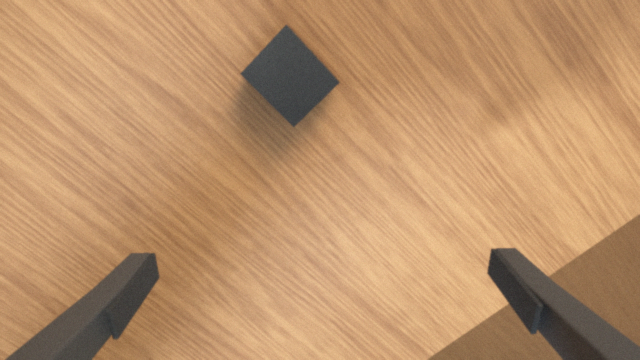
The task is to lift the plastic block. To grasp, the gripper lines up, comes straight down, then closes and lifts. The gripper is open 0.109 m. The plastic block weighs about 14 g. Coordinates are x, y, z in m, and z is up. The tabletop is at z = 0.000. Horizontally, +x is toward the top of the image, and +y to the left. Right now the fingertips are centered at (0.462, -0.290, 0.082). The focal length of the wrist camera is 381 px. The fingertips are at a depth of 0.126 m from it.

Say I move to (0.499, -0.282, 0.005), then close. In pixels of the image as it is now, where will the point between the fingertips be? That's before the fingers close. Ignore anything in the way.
(306, 109)

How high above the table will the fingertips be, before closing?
0.005 m

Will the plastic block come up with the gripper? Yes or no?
No
